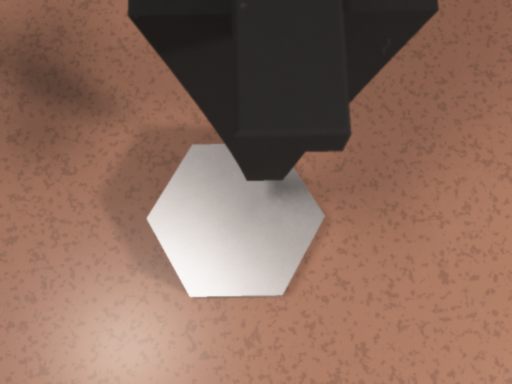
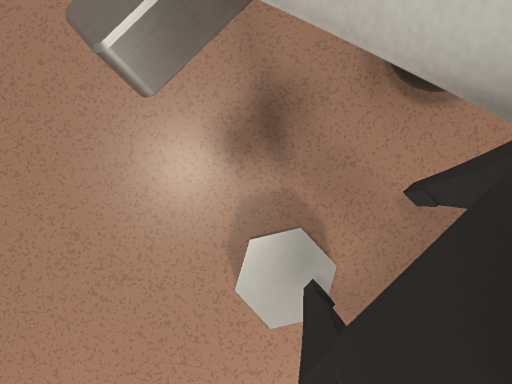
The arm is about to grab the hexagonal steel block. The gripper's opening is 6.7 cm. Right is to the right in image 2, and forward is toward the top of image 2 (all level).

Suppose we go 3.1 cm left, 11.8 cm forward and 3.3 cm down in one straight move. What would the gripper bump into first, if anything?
Nothing
